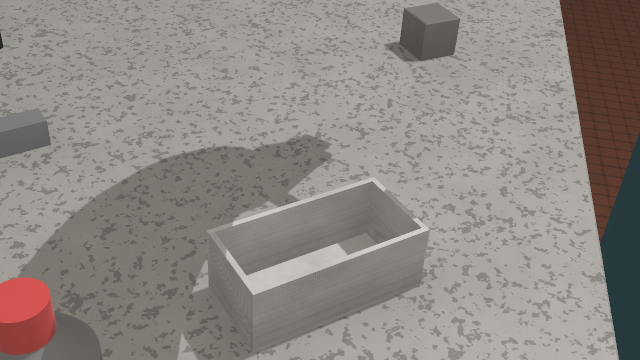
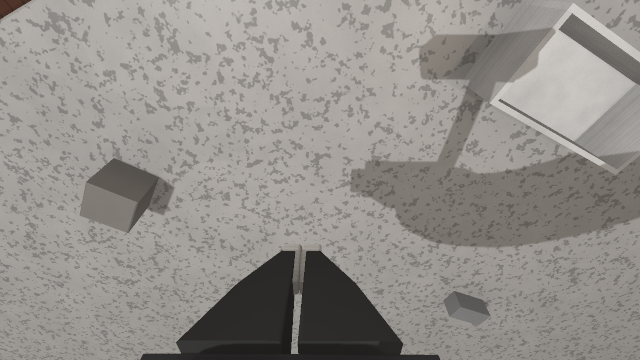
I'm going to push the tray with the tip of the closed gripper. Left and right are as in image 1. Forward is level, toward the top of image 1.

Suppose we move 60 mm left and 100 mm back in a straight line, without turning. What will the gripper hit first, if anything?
Nothing
